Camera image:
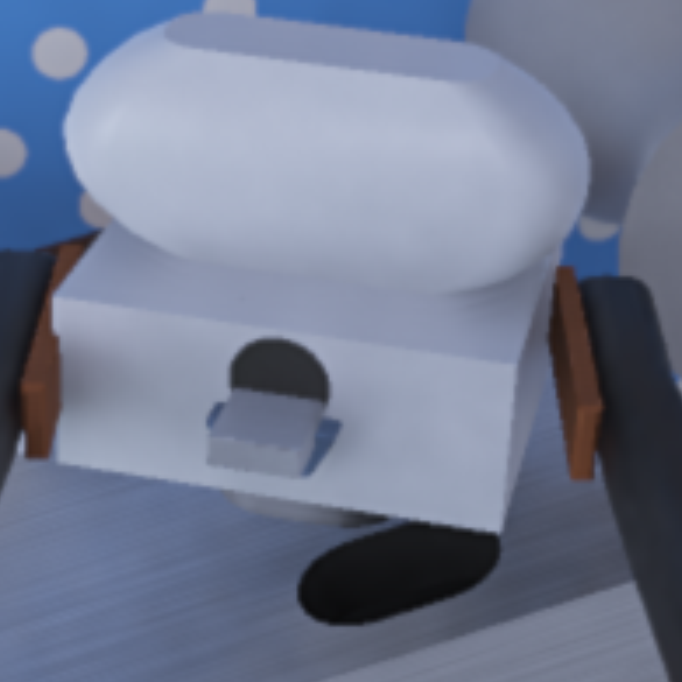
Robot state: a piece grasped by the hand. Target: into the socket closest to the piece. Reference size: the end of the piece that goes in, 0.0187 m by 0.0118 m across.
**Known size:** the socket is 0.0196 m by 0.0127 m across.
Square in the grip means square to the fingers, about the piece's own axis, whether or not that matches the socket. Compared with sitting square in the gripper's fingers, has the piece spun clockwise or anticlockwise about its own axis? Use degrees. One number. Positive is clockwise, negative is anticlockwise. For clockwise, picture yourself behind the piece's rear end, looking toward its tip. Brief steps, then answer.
Across its tip, its midline runs from [223, 475] to [403, 503]
Square in the fingers, that would run from [220, 485] to [405, 492]
So it's rolled about 13° clockwise
Answer: 13
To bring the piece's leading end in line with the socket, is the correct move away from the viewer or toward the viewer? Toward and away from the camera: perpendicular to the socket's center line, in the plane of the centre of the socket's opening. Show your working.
Tip at [313, 489], socket at [398, 568]
Gap along the axis ≈ 4.9 mm
Pushed straight in, it lands at [325, 529]
Its miss has a component of 58.7 px away from the viewer
Scale that way ≈ 6.54 px/mm
Offset = 58.7 / 6.54 = 9.0 mm
Answer: Toward
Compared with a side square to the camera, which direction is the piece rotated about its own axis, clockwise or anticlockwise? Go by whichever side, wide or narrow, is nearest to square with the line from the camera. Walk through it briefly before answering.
Across its tip, its midline runs from [223, 475] to [403, 503]
Square to the camera, that would run from [220, 485] to [405, 493]
So it's rolled about 12° clockwise
Answer: Clockwise
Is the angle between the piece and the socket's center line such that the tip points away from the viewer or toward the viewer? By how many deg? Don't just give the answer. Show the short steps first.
If it were straight, the piece would be seen about 54° from end-on
It's seen about 57° from end-on
Its rear end leans 57 - 54 = 3° away from the viewer, so its tip points toward the viewer
Answer: 3 deg toward
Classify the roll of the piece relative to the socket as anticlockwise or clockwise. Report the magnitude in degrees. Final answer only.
25 deg clockwise
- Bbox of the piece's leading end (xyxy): [221, 452, 405, 528]
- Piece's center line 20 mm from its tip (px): [320, 301]
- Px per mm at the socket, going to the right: 10.8
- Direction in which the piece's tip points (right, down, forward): [-0.06, 0.85, 0.52]
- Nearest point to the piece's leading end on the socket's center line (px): [387, 528]
